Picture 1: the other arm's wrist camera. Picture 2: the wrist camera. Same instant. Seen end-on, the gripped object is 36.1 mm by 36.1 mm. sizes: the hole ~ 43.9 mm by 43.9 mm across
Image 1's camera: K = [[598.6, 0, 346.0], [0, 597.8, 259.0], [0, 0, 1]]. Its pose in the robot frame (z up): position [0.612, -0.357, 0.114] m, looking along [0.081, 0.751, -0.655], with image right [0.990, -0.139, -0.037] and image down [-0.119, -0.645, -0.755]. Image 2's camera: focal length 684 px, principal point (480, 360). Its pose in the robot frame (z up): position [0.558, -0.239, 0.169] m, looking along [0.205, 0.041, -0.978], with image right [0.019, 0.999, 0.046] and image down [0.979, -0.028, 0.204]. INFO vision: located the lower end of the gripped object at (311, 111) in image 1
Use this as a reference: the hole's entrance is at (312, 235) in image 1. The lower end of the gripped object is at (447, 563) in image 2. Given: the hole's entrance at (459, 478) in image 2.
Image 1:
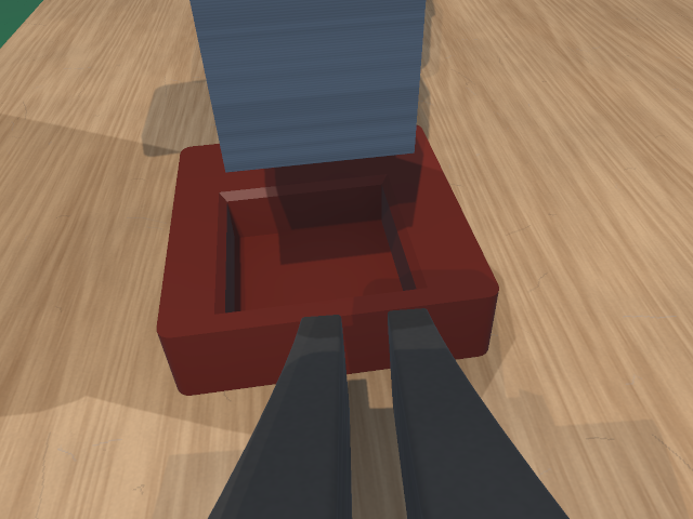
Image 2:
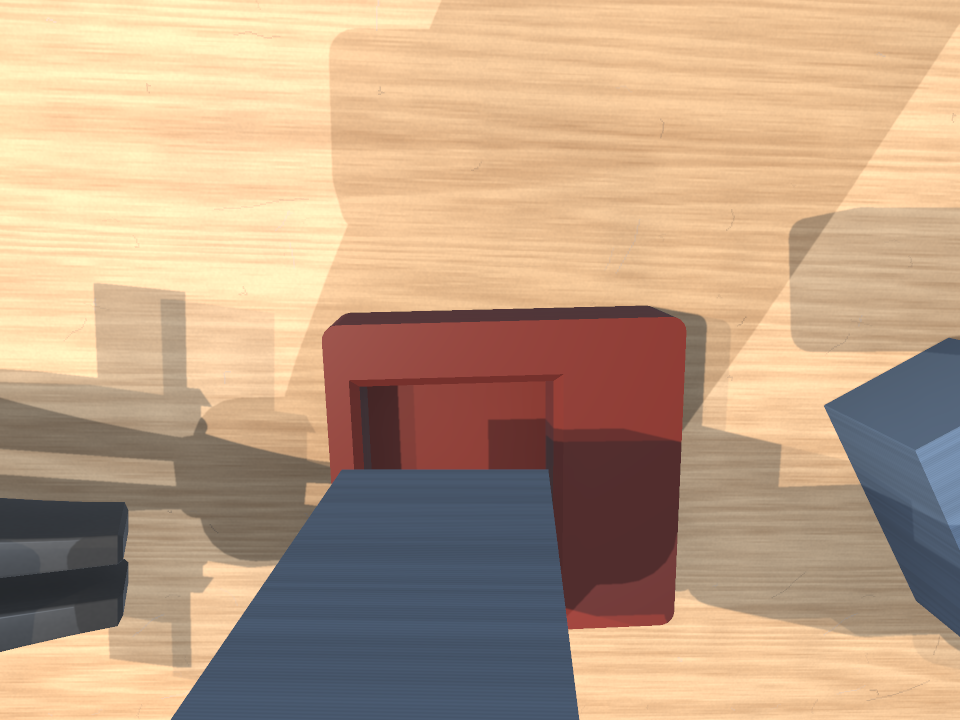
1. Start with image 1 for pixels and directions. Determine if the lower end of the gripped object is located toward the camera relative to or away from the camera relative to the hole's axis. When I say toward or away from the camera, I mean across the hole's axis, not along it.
Toward

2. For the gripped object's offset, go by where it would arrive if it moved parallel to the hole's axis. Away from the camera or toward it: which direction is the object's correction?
Away from the camera.

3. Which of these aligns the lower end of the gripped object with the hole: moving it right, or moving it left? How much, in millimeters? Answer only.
Left, 2.4 mm

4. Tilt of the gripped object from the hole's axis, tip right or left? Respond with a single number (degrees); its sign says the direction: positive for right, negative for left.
-0.5

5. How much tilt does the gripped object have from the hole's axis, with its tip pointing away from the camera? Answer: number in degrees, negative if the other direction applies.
5.5

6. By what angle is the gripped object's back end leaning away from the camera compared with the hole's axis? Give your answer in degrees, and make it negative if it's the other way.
-5.5

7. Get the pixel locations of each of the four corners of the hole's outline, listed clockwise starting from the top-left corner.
(225, 195), (381, 178), (416, 282), (223, 306)

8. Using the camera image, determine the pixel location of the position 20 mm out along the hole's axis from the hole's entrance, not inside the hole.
(305, 167)

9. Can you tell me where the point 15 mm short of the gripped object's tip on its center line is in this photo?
(306, 44)

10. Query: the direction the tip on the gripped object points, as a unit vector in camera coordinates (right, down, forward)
[0.02, 0.69, 0.72]

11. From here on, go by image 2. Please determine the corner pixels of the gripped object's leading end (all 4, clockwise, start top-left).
(342, 468), (548, 469), (547, 654), (353, 651)

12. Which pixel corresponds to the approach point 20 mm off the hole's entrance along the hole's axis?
(461, 515)

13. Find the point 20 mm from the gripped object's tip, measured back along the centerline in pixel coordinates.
(434, 629)

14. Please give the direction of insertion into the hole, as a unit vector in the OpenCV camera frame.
[-0.05, -0.20, 0.98]

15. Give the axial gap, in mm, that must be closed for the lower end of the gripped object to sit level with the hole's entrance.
35.2 mm

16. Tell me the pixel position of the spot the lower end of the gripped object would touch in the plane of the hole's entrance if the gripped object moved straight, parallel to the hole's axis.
(447, 488)

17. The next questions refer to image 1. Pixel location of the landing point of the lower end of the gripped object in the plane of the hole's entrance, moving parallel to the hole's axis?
(322, 240)
